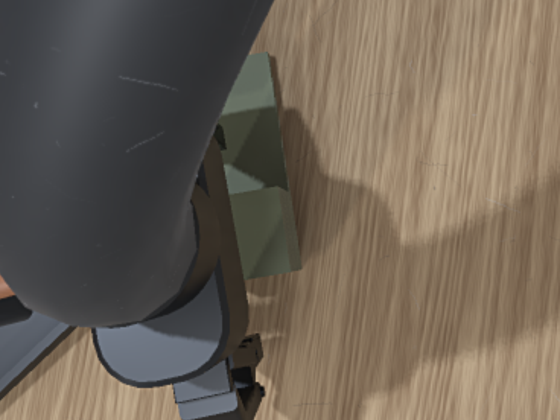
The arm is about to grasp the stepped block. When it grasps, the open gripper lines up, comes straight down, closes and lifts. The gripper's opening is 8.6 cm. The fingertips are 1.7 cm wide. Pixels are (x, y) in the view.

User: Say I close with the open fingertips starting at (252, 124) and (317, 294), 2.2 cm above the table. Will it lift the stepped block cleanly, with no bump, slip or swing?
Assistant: Yes
